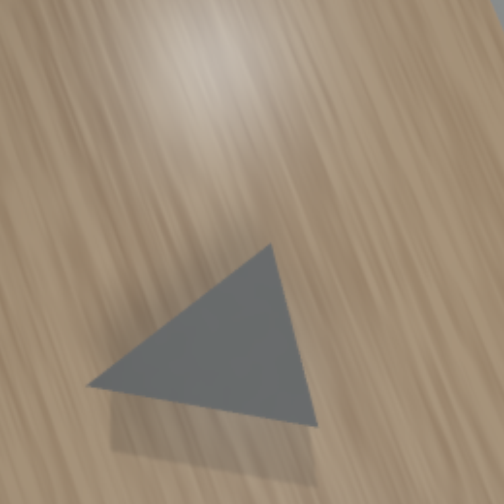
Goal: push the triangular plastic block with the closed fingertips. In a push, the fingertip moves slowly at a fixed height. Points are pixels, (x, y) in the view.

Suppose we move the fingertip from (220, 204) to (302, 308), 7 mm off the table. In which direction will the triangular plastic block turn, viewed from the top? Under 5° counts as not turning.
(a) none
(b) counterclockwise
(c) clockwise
c

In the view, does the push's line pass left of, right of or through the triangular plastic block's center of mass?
Right of it

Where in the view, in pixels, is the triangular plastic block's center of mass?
(227, 353)

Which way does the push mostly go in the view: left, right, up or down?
down
